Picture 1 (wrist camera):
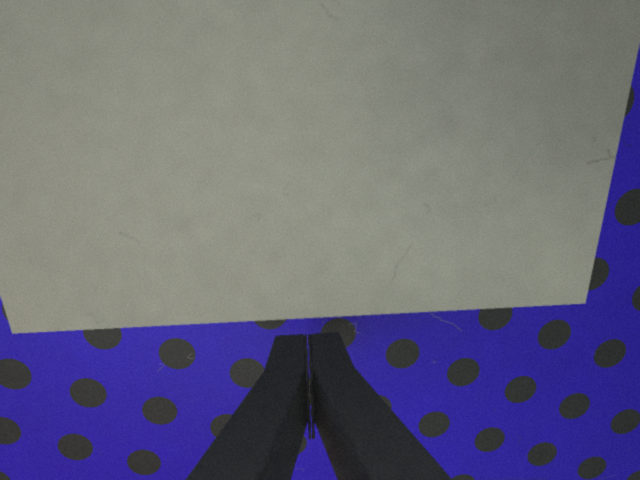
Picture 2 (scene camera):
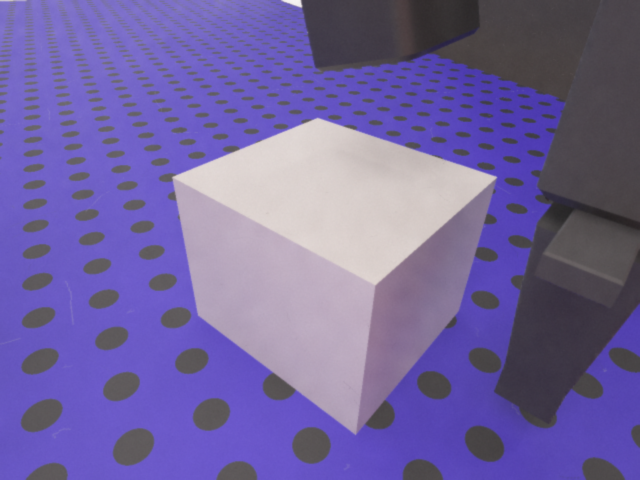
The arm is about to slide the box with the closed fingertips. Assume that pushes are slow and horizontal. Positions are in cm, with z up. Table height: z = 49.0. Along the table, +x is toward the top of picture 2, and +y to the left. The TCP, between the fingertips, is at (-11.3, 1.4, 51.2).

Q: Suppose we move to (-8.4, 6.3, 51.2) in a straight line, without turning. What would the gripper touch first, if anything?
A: The box
